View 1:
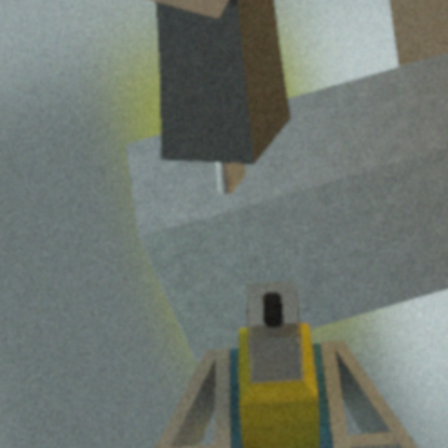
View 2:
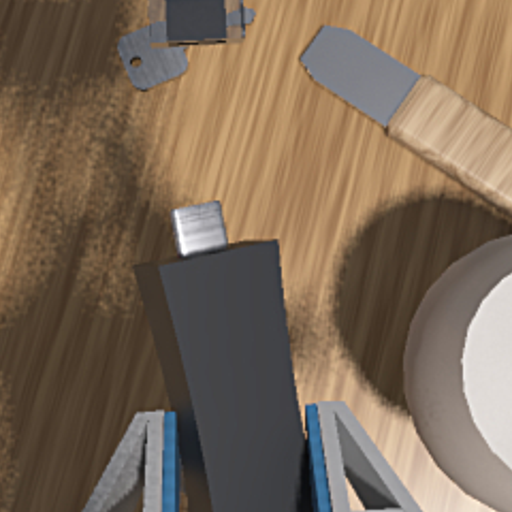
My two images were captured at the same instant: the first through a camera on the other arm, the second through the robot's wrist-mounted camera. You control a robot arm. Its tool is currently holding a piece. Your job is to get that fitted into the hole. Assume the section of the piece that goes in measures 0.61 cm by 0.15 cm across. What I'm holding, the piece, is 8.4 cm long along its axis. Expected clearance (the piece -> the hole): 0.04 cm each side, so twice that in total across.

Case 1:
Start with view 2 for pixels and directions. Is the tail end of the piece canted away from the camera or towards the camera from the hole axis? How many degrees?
0°
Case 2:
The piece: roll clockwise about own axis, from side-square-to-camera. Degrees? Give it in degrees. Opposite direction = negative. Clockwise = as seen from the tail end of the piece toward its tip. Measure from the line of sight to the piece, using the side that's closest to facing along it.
19
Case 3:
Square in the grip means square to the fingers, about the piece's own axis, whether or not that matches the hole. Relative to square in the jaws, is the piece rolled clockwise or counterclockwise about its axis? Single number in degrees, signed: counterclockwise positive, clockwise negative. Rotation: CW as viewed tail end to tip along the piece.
-21
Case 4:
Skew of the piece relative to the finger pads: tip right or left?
left
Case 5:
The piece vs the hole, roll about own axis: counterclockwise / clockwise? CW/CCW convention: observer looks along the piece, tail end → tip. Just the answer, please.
clockwise
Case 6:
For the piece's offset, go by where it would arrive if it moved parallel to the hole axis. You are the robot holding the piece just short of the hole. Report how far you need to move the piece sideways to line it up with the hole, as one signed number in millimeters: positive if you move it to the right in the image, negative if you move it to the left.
+1.4 mm
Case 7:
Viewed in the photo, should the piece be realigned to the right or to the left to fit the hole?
Right
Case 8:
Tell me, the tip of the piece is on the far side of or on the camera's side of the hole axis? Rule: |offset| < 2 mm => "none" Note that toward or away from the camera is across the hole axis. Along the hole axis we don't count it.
camera's side
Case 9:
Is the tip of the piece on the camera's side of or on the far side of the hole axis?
camera's side
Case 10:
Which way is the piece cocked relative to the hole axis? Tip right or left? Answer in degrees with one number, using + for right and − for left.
-8
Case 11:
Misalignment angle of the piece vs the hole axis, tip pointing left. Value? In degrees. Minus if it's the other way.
8
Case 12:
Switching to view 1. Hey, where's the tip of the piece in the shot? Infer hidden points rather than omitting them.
(232, 183)
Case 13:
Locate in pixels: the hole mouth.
(272, 309)
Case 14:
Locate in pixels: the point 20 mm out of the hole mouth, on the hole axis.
(263, 163)
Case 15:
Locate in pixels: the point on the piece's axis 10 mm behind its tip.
(225, 98)
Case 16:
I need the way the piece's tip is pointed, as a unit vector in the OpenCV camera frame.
[0.06, 0.95, 0.29]
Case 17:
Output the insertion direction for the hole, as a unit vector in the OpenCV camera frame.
[0.05, 0.91, 0.41]
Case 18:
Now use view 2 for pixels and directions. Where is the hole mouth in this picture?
(197, 43)
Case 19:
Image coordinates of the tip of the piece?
(194, 205)
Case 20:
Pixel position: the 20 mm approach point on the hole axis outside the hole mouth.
(207, 216)
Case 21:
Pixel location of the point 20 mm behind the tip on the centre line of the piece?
(229, 382)
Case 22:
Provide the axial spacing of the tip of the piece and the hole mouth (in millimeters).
18.5
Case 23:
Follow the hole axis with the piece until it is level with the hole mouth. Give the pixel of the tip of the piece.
(184, 40)
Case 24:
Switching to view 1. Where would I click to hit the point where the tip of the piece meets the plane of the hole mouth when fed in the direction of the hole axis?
(243, 318)
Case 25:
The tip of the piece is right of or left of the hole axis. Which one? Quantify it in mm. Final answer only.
3.6 mm left
